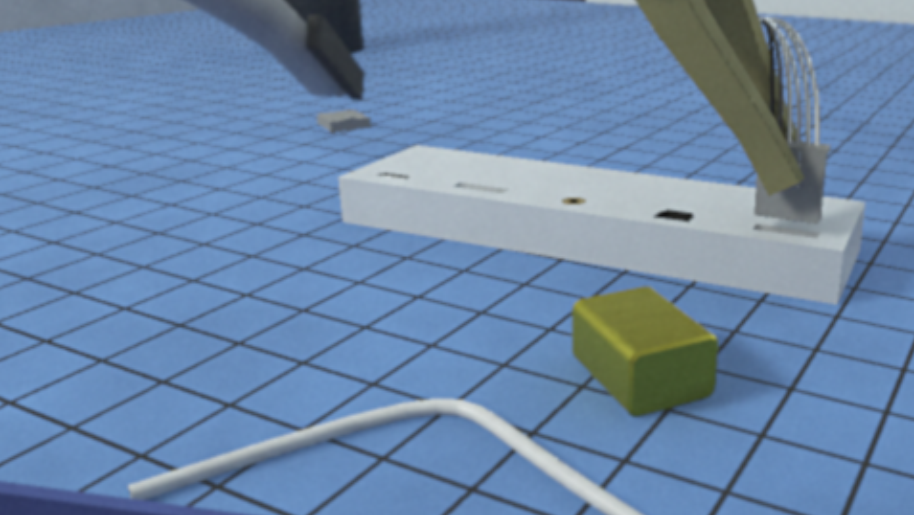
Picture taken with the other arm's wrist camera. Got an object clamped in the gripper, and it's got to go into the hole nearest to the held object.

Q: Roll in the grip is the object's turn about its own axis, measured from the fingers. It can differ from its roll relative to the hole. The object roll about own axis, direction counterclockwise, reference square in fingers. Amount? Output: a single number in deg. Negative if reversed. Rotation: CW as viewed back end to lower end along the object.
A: 3
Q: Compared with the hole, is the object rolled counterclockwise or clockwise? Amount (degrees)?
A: 0 deg
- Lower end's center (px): [787, 217]
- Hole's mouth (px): [786, 231]
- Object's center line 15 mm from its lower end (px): [791, 173]
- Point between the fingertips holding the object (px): [792, 181]
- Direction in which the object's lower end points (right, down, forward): [-0.01, 0.94, 0.34]
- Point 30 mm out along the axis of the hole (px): [793, 142]
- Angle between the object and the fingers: 32 deg
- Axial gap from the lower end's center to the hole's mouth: 5 mm
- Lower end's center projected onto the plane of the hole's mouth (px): [786, 231]
